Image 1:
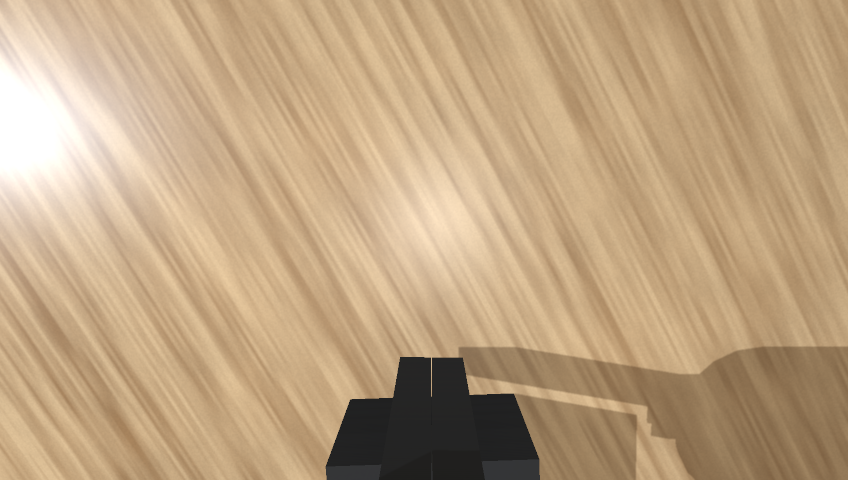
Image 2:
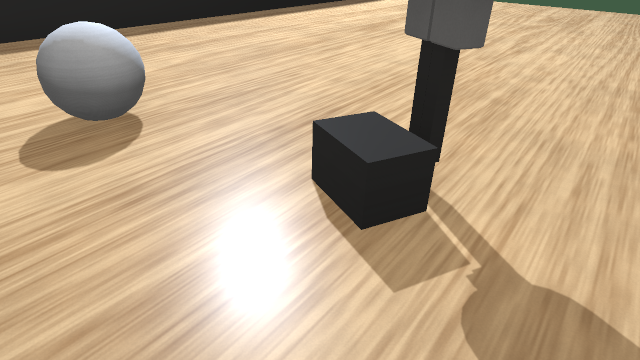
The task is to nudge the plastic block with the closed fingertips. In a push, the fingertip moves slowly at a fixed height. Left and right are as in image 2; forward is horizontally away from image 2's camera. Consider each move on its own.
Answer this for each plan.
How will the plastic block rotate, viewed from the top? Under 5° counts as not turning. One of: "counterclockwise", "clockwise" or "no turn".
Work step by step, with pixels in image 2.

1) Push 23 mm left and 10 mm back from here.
Center of mass: [368, 165]
Path: [422, 156] to [384, 163]
Looking along the push, its line passes 1 mm right of the center of mass.
That leaves almost no lever to turn it.
Answer: no turn

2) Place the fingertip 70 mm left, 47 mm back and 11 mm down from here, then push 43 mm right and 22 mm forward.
Center of mass: [368, 165]
Path: [297, 214] to [380, 193]
Looking along the push, its line passes 11 mm right of the center of mass.
Pushing on the right turns it counterclockwise.
Answer: counterclockwise

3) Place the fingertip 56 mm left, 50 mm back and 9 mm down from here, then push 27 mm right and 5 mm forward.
Center of mass: [368, 165]
Path: [325, 216] to [380, 212]
Looking along the push, its line passes 30 mm right of the center of mass.
Pushing on the right turns it counterclockwise.
Answer: counterclockwise

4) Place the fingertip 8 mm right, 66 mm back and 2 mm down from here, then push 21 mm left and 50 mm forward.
Center of mass: [368, 165]
Path: [472, 227] to [404, 172]
Looking along the push, its line passes 19 mm right of the center of mass.
Pushing on the right turns it counterclockwise.
Answer: counterclockwise

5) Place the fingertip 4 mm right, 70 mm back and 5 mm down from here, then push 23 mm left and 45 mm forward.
Center of mass: [368, 165]
Path: [463, 237] to [395, 184]
Looking along the push, its line passes 8 mm right of the center of mass.
Pushing on the right turns it counterclockwise.
Answer: counterclockwise
